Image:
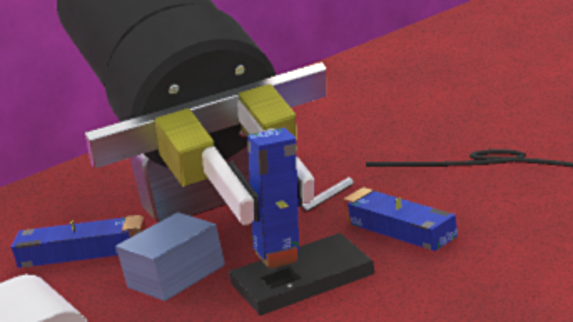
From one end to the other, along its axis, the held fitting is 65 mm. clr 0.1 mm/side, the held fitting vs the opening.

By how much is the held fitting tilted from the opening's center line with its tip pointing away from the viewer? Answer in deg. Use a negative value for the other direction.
3
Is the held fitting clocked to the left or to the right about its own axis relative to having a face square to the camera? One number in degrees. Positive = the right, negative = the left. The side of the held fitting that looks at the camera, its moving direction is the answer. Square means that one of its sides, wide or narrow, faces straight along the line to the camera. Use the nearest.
23
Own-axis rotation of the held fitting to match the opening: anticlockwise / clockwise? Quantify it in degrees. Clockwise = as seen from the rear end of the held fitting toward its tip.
clockwise, 1 degree
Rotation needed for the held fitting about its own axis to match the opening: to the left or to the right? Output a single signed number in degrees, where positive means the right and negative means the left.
-1
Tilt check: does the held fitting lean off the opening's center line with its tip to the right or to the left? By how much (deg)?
left, 8 degrees
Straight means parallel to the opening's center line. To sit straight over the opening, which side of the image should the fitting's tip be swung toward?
Right
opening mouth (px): (280, 276)
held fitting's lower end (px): (276, 260)
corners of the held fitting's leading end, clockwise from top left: (258, 257), (283, 251), (294, 262), (269, 269)
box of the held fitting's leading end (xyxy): [258, 251, 294, 269]
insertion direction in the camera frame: [0.08, 0.87, 0.49]
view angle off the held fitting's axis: 60 degrees
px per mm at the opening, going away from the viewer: 1.0
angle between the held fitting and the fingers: 77 degrees
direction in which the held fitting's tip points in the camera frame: [-0.07, 0.86, 0.50]
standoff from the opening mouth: 10.6 mm
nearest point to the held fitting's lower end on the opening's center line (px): (276, 258)
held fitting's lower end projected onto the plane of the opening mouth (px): (280, 278)
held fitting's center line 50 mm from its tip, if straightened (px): (256, 166)
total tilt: 9 degrees
